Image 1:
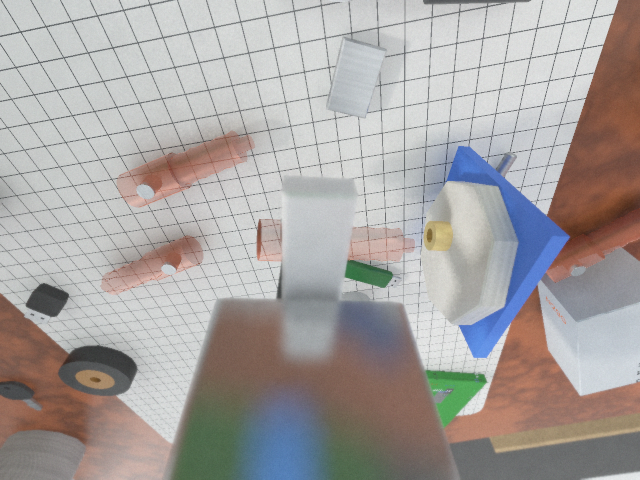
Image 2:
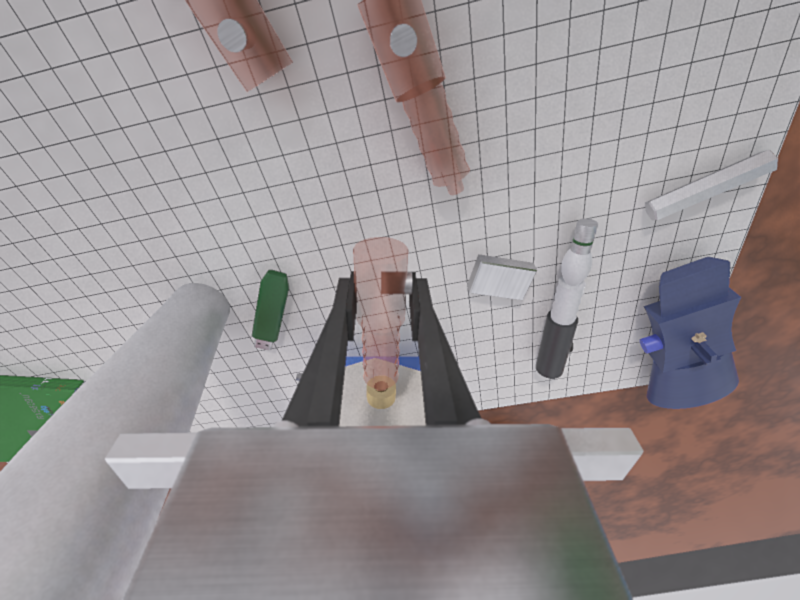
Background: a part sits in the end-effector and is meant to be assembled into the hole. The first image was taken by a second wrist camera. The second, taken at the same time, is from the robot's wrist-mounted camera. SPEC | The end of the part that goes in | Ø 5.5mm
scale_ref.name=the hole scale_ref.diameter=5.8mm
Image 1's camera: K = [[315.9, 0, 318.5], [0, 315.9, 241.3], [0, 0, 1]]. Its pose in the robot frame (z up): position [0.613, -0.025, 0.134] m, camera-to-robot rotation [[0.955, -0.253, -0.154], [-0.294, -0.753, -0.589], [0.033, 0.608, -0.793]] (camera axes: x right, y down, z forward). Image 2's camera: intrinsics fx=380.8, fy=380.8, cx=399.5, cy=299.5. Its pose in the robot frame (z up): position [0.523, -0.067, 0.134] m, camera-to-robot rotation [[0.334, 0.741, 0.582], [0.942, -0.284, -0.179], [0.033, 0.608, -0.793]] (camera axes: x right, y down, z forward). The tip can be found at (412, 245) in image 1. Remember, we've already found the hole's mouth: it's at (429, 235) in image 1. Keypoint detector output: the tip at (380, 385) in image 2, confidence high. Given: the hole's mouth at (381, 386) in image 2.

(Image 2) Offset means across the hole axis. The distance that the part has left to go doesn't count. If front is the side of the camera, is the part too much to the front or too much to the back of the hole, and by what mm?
Too much to the front, 6.9 mm.
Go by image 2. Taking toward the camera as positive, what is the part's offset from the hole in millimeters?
6.9 mm
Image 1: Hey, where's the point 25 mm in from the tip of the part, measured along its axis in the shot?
(348, 243)
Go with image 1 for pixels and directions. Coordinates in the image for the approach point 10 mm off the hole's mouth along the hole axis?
(405, 234)
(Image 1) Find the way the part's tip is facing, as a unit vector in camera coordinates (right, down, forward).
[1.00, 0.04, 0.07]
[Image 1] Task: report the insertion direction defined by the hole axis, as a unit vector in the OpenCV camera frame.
[1.00, 0.04, 0.07]
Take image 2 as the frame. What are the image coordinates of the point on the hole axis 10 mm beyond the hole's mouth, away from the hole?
(381, 369)
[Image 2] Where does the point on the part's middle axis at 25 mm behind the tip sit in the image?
(380, 336)
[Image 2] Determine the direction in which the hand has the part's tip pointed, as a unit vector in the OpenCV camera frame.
[-0.03, 0.79, 0.61]
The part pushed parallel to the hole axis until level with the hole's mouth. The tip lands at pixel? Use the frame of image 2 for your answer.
(380, 400)
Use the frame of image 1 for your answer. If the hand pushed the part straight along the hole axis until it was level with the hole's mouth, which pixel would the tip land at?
(435, 246)
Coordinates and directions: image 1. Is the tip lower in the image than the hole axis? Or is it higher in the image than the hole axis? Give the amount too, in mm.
4.2 mm lower
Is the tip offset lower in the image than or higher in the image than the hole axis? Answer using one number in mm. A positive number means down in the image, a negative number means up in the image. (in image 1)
4.2
